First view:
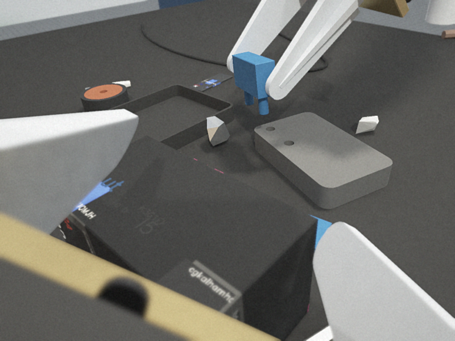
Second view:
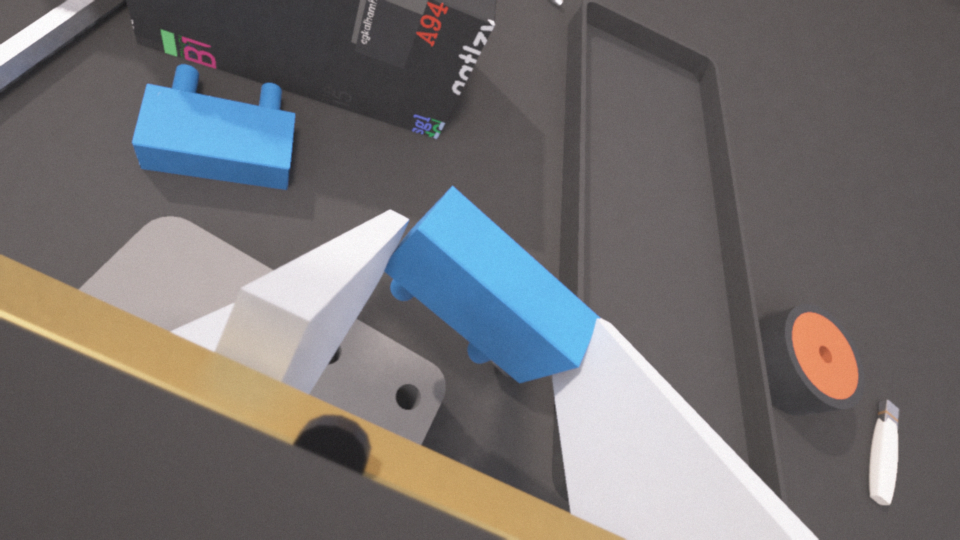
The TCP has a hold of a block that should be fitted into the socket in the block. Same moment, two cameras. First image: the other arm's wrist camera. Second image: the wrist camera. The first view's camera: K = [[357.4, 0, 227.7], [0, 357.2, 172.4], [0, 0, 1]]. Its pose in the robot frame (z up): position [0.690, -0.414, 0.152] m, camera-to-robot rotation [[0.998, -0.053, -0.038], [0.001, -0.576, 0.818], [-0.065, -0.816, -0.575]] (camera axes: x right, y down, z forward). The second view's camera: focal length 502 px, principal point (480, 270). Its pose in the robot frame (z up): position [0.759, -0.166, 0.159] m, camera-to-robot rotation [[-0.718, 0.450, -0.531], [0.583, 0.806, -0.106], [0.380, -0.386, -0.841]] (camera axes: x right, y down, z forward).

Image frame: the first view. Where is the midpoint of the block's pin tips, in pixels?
(256, 108)
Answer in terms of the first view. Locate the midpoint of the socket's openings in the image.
(279, 135)
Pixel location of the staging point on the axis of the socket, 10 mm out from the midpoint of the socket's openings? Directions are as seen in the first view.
(279, 123)
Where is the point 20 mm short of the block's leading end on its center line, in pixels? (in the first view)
(253, 81)
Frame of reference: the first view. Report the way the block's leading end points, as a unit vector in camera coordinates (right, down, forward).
[0.13, 0.87, 0.48]
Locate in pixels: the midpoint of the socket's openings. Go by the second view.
(368, 374)
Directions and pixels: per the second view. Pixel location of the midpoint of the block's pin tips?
(440, 320)
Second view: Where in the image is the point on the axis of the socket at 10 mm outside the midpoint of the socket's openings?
(376, 366)
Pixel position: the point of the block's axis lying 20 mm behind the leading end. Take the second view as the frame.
(477, 299)
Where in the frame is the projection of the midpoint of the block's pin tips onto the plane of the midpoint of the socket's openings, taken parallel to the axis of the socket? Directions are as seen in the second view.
(416, 344)
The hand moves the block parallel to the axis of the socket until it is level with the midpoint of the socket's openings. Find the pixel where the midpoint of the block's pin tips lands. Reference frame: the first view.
(257, 136)
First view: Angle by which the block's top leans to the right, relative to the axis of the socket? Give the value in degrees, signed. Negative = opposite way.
-4
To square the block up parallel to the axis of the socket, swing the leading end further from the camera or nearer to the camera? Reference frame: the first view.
further
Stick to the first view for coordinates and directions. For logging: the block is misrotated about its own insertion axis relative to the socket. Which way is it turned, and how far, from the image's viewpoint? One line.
clockwise 6 degrees
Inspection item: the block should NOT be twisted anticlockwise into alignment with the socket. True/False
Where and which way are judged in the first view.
False
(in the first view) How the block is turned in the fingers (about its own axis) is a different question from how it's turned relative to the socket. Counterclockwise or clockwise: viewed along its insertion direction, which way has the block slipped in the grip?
It has slipped clockwise in the grip.
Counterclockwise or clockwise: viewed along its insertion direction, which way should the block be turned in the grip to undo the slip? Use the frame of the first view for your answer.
It should be turned counterclockwise in the grip.
